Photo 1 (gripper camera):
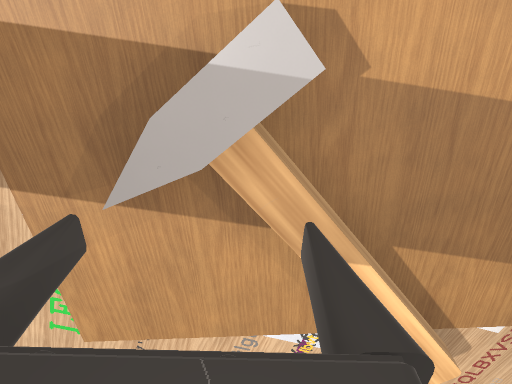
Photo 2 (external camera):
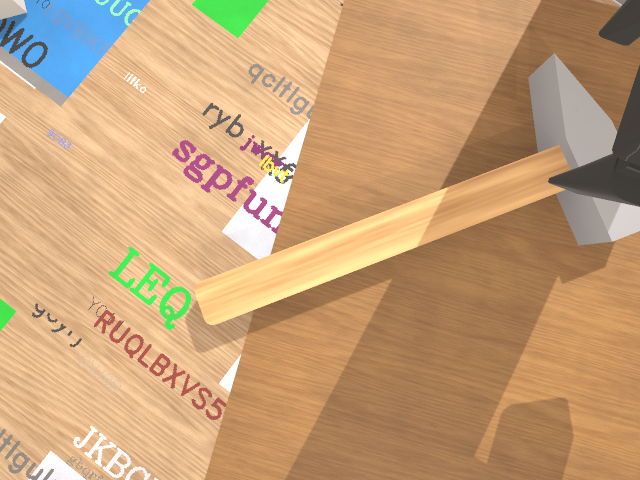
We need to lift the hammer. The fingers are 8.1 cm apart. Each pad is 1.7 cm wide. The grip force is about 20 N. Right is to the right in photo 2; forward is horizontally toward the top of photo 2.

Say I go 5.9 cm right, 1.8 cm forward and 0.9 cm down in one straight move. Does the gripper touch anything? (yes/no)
no
